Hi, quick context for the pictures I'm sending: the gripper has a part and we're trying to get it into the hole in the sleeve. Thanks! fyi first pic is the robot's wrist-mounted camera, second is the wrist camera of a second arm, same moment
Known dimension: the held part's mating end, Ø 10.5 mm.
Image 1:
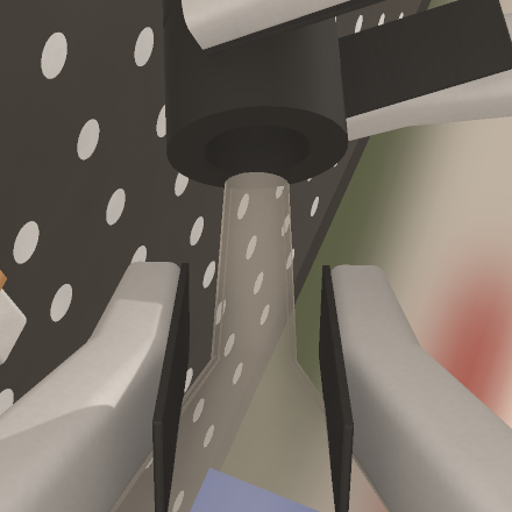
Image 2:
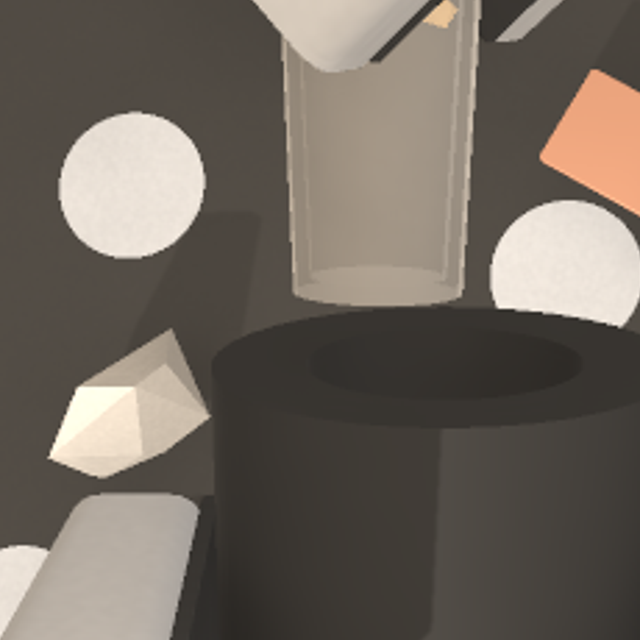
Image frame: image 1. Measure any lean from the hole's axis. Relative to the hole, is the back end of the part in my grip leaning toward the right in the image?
No
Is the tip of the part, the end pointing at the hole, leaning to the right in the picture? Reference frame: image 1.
Yes
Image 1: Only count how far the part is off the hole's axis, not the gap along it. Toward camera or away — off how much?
3.6 mm away from the camera.
